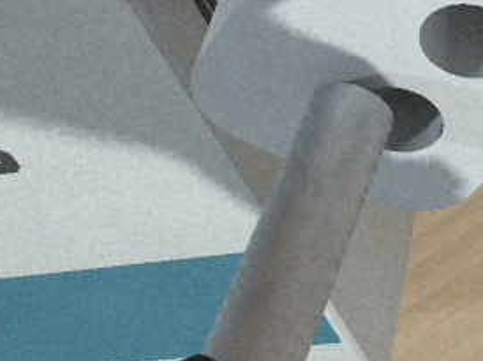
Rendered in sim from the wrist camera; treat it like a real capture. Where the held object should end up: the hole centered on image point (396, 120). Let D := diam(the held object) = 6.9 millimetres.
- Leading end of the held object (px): (357, 99)
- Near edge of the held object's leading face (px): (359, 83)
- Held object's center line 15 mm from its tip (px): (297, 249)
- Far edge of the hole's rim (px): (389, 150)
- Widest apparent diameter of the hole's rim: 96 px
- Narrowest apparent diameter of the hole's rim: 63 px
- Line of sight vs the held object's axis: 55°
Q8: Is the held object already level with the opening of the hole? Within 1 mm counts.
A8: Yes
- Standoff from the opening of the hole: 0.6 mm
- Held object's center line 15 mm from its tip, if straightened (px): (324, 240)
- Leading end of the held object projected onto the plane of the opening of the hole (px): (358, 94)
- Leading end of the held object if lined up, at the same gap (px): (395, 125)
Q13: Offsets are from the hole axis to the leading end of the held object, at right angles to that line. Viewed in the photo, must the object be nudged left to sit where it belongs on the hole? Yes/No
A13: No
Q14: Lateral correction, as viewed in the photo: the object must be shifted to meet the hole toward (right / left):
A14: Right
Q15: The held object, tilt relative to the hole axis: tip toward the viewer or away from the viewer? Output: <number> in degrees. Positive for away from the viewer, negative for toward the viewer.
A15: -8
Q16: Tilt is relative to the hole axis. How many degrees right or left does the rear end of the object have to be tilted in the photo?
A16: 7° right.
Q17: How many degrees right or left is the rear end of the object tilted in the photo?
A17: 7° left.
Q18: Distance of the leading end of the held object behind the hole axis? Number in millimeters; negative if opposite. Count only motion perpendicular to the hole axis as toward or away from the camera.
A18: -2.2
